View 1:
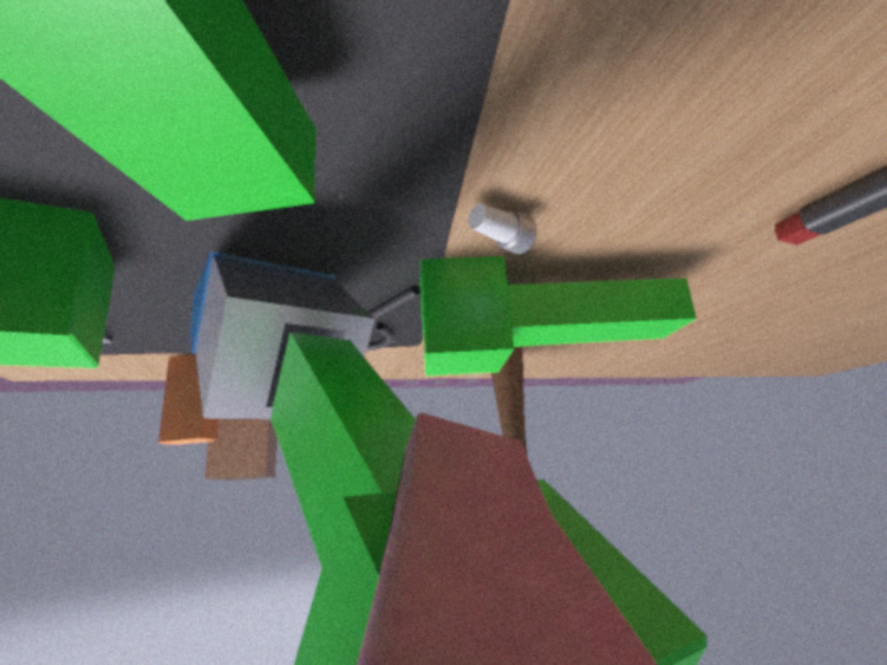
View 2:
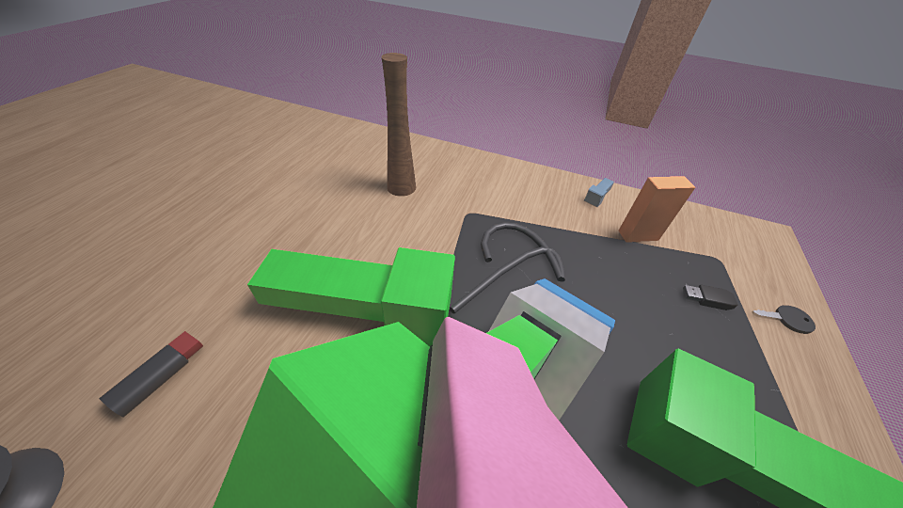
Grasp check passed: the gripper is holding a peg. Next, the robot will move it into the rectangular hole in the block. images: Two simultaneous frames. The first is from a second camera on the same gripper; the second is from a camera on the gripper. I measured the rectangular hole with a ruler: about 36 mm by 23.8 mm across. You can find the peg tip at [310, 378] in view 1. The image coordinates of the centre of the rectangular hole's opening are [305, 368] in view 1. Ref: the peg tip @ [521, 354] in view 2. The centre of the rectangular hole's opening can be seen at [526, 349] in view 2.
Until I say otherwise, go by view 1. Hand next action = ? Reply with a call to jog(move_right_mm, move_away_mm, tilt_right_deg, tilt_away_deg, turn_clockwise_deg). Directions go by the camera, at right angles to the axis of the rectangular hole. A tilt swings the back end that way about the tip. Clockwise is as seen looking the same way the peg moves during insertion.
jog(0.2, 0.2, 0, 0, 0)
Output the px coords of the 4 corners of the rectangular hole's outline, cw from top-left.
[284, 322], [345, 330], [324, 408], [265, 407]
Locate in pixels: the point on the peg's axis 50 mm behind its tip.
[352, 453]
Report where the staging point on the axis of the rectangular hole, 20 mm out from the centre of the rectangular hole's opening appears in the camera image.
[318, 391]
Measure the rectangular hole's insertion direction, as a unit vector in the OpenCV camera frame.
[-0.49, -0.36, 0.79]
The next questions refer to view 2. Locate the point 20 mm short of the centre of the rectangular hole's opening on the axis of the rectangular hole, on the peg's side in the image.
[515, 359]
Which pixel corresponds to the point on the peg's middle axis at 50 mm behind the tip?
[487, 385]
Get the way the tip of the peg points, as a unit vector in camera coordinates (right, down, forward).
[0.46, 0.00, 0.89]
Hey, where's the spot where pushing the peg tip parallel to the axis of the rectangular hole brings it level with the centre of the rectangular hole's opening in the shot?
[526, 350]
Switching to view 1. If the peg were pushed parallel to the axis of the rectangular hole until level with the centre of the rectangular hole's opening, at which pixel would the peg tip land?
[305, 368]
